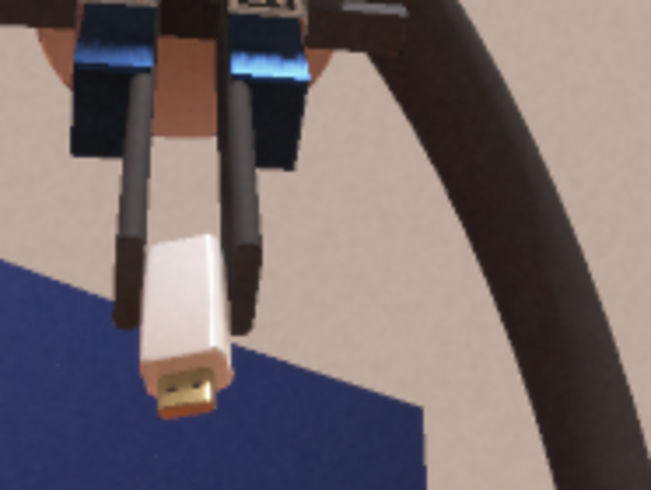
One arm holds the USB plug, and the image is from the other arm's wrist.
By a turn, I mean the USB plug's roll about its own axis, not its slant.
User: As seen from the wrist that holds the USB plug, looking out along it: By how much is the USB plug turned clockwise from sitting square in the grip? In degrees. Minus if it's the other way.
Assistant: +18
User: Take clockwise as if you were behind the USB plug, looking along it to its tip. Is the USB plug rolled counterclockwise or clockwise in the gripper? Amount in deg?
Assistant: 18 degrees clockwise
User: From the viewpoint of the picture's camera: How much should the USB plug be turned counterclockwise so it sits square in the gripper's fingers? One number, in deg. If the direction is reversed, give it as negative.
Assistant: -18
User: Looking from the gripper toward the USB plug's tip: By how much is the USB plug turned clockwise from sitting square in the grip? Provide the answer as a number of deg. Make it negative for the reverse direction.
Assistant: +18
